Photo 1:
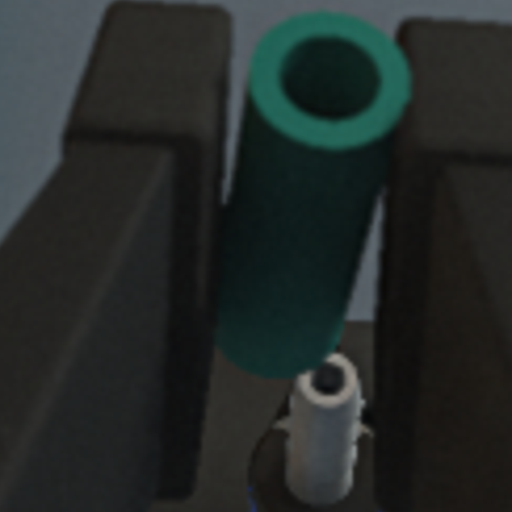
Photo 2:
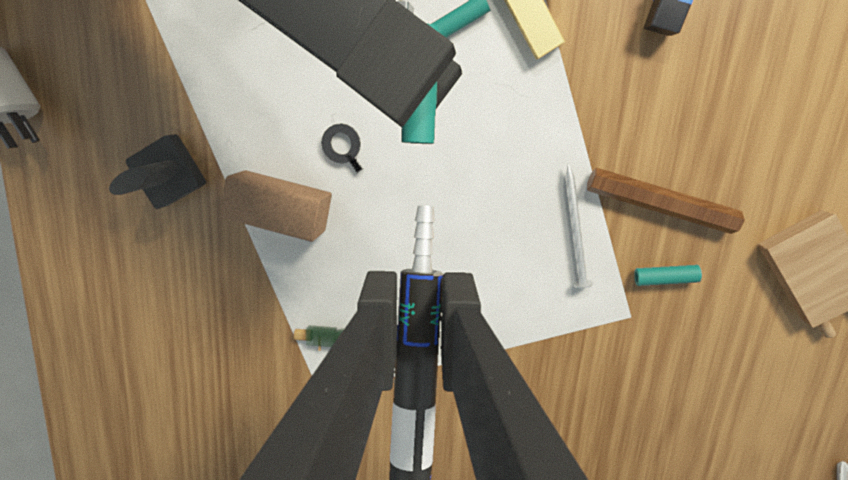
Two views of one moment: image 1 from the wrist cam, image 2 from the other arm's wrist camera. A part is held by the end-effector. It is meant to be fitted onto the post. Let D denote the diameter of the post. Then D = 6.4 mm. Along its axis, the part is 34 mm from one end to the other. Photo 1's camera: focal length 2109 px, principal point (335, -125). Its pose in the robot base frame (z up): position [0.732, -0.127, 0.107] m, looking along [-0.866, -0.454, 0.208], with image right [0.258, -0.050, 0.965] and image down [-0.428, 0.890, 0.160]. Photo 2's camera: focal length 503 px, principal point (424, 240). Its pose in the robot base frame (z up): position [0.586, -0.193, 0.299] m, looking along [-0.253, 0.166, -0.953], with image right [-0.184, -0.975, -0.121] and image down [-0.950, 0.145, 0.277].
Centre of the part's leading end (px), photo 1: (275, 318)
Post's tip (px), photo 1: (328, 379)
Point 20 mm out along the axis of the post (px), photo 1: (338, 266)
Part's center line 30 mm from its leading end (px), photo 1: (321, 113)
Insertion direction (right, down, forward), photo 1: [-0.04, 0.63, 0.78]
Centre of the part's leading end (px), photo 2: (417, 143)
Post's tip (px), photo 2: (425, 205)
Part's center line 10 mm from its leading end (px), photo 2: (418, 110)
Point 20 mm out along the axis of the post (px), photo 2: (429, 139)
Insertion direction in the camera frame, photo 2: [-0.06, 1.00, 0.07]
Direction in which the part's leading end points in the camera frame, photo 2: [-0.04, 0.99, 0.15]
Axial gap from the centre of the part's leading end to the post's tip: 19.2 mm
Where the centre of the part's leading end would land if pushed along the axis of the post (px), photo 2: (414, 205)
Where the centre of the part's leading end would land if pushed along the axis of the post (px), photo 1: (270, 423)

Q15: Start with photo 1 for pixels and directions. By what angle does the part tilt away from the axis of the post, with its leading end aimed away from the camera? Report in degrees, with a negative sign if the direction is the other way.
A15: 0

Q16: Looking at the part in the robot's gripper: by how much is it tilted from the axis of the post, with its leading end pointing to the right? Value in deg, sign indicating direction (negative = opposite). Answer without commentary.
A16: -5

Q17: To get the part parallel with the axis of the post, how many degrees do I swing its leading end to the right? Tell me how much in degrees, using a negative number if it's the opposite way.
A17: +5

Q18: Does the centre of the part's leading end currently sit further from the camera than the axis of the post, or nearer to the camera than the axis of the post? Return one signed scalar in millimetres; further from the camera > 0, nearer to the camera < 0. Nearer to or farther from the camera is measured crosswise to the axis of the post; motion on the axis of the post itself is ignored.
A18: -4.4

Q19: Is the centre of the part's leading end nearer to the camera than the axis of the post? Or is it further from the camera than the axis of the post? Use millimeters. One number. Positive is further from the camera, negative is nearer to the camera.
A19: -4.4
